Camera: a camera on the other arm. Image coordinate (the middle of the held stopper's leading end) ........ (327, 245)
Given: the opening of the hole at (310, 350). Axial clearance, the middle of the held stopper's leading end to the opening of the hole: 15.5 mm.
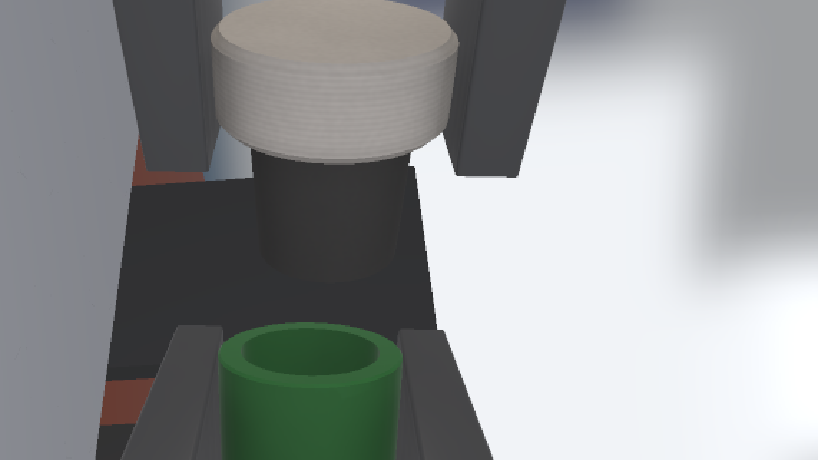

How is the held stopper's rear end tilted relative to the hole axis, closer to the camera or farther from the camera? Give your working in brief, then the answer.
If it were straight, the held stopper would be seen about 78° from end-on
It's seen about 60° from end-on
Its rear end leans 78 - 60 = 18° closer to the camera, so its leading end points farther from the camera
So: closer
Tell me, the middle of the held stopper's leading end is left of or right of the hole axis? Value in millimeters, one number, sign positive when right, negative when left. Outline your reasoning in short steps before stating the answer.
Leading end at (327, 245), hole at (310, 350)
Gap along the axis ≈ 15.5 mm
Pushed straight in, it lands at (324, 350)
Its miss has a component of 14.2 px right
Scale that way ≈ 6.76 px/mm
Offset = 14.2 / 6.76 = 2.1 mm
So: 2.1
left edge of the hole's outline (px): (241, 348)
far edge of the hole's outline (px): (311, 328)
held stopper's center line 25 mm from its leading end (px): (333, 56)
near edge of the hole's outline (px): (309, 375)
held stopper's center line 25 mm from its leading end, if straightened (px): (332, 46)
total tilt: 18°
